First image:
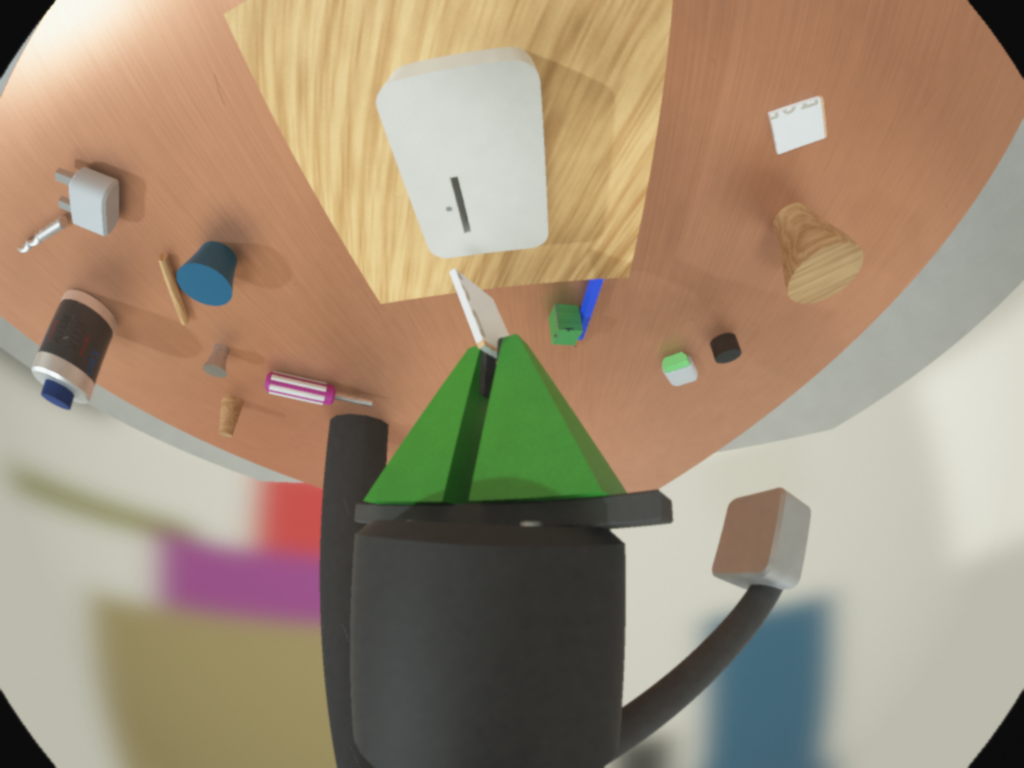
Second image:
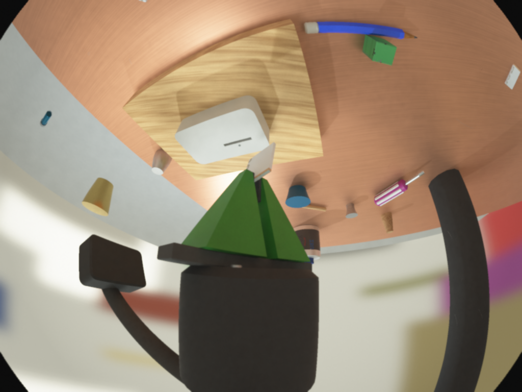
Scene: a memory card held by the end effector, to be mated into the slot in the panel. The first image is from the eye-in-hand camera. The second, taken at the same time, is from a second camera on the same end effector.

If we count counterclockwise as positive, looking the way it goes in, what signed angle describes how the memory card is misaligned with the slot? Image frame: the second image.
24.5°
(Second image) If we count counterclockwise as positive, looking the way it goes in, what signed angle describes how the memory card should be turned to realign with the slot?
-24.5°
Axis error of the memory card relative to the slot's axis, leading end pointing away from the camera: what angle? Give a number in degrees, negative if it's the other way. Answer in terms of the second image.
15.5
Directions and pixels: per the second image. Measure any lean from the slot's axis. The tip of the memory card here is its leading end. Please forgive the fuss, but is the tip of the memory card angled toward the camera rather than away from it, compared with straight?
No
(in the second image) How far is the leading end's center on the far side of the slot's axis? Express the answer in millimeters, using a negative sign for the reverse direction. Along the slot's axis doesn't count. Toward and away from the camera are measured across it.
-10.1
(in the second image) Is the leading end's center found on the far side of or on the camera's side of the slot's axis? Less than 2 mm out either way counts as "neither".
camera's side
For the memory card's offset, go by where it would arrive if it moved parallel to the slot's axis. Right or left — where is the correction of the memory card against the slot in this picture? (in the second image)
Left
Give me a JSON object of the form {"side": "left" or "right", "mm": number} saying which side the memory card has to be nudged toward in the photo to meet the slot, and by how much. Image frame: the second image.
{"side": "left", "mm": 19.3}
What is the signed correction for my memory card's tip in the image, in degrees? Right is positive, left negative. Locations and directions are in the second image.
-7.9°
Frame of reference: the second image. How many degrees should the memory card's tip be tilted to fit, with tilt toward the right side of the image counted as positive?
-7.9°
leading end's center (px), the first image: (472, 285)
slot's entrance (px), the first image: (461, 206)
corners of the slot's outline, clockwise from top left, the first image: (450, 178), (457, 176), (471, 232), (464, 233)
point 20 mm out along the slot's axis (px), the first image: (459, 246)
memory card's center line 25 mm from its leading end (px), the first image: (495, 341)
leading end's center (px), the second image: (262, 152)
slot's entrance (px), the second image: (237, 141)
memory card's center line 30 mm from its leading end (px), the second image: (254, 178)
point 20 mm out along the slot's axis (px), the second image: (234, 160)
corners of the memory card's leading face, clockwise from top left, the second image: (249, 159), (273, 141), (275, 143), (251, 161)
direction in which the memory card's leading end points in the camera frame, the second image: [0.14, -0.69, 0.71]
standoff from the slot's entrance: 17.3 mm
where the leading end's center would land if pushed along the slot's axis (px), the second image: (263, 135)
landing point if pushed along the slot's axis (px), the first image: (472, 251)
